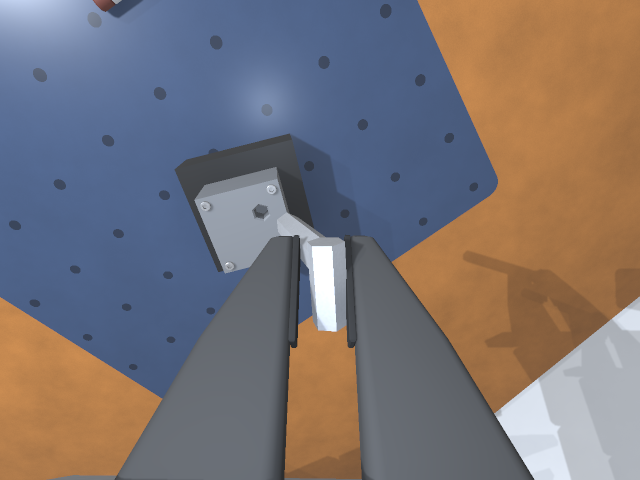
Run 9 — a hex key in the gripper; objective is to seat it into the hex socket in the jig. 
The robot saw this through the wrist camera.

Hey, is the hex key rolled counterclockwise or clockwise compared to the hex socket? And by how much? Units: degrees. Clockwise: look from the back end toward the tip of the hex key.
Clockwise, 11°
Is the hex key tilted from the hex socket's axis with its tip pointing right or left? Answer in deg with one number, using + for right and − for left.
-9
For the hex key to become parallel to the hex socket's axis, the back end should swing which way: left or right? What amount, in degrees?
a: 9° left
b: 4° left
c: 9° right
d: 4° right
a
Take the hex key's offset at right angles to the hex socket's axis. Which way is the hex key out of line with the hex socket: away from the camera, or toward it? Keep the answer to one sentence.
It is out of line toward the camera.
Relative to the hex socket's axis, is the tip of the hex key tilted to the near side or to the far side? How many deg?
Far side, 12°
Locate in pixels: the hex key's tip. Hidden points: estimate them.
(287, 224)
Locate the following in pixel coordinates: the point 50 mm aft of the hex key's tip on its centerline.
(327, 261)
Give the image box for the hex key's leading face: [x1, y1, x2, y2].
[278, 214, 296, 233]
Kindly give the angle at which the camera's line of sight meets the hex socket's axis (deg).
20°
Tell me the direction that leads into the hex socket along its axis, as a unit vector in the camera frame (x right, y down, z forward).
[-0.12, -0.43, 0.90]
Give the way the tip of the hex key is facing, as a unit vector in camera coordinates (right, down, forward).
[-0.28, -0.23, 0.93]
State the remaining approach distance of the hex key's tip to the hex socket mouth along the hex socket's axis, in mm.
88.2 mm
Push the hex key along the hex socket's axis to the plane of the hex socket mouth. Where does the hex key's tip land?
(281, 171)
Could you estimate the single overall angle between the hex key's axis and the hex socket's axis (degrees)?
15°
